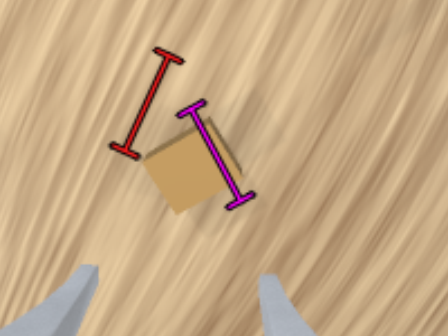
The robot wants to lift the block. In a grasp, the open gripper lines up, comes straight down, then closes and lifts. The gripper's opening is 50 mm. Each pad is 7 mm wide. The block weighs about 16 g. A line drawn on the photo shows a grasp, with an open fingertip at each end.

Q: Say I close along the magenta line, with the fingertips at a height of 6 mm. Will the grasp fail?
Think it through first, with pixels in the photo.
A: Open fingertips: [191, 108] and [240, 200]
Way in: clear.
The fingers overlap it by 12 mm from their tips.
Width at the pads: 28 mm
Once gripped, the pads press on it head-on.
Weight: about 16 g
Center of mass: [193, 165], 11 mm horizontally from the middle of where it's gripped
The pads can hold that.
Answer: No.
